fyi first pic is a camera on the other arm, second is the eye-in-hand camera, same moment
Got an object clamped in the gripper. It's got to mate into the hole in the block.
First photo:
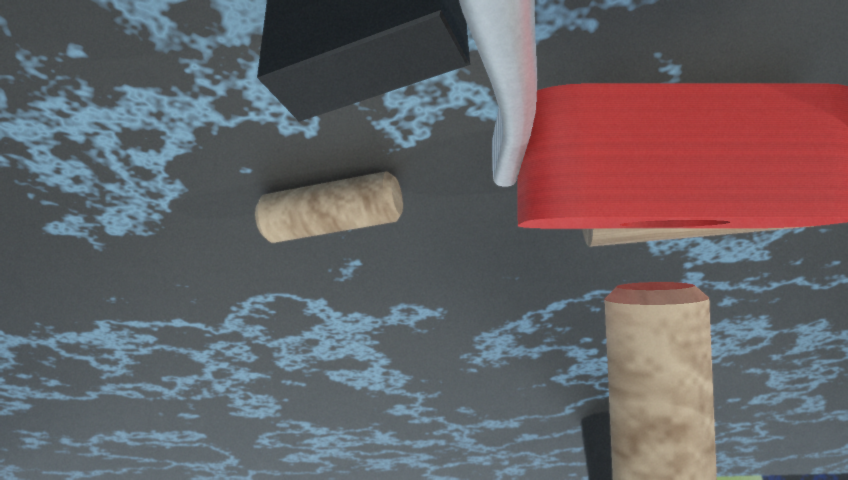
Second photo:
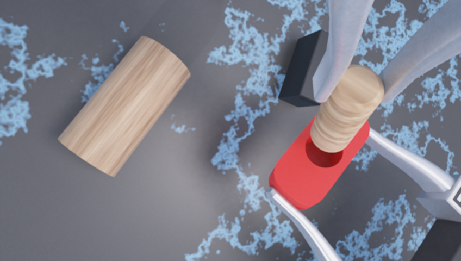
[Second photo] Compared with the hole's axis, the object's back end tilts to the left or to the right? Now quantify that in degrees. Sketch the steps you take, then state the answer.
Tip at (329,134)
30 mm back along its center line: (346,106)
If it were straight, that would be at (354,107)
The difference has a component of 8.0 px to the left
At about 2.95 px/mm, that's 8.0 / 2.95 = 2.7 mm
Its back end leans asin(2.7 / 30) = 5° that way, so its tip points to the right
So: left, 5°
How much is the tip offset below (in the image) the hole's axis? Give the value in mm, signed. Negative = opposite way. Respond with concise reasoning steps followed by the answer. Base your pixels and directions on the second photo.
Tip at (329,134), hole at (324,149)
Gap along the axis ≈ 10.0 mm
Pushed straight in, it lands at (323,142)
Its miss has a component of 7.1 px toward the top of the picture
Scale that way ≈ 2.2 px/mm
Offset = 7.1 / 2.2 = 3.2 mm
So: -3.2
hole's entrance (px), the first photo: (673,223)
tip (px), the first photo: (655,285)
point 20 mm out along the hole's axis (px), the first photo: (676,349)
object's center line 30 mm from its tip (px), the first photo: (663,468)
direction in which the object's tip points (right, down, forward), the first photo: [-0.05, -1.00, -0.02]
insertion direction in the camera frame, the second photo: [-0.02, 0.33, 0.94]
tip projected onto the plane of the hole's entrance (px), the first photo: (653,224)
